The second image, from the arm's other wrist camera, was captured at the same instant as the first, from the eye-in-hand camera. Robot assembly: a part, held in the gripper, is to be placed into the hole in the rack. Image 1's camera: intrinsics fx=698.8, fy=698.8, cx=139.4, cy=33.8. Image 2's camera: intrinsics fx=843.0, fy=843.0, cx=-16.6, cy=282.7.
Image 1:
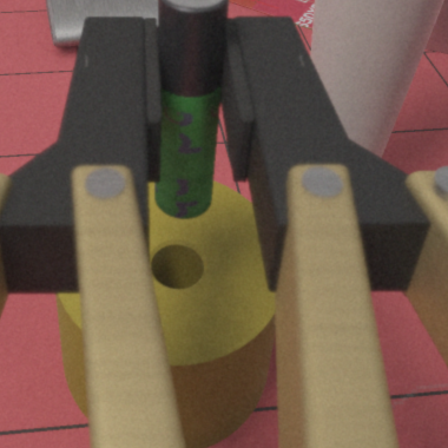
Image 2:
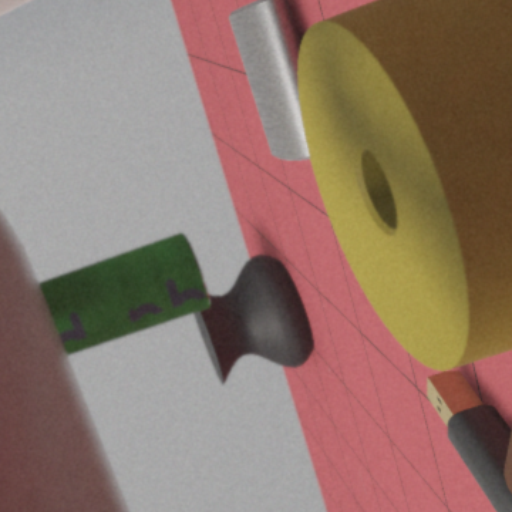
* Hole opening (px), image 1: x=177, y=264
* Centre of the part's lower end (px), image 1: x=183, y=198
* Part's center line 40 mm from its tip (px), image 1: x=192, y=13
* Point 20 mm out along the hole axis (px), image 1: x=180, y=197
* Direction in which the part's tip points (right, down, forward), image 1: [0.00, 0.83, 0.56]
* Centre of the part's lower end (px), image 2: x=197, y=269
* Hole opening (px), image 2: x=374, y=191
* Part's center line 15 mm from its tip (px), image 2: x=87, y=307
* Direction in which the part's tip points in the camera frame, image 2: [0.93, -0.33, -0.15]
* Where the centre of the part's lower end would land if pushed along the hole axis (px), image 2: x=390, y=202
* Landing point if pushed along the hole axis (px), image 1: x=178, y=283
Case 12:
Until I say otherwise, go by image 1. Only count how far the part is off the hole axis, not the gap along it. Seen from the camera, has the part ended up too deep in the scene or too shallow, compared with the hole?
Too shallow
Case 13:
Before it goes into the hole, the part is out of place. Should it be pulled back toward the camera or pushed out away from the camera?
Pushed out
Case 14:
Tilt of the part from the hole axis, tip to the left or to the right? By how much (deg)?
0.0°
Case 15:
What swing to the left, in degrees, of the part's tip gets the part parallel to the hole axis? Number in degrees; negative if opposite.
0.0
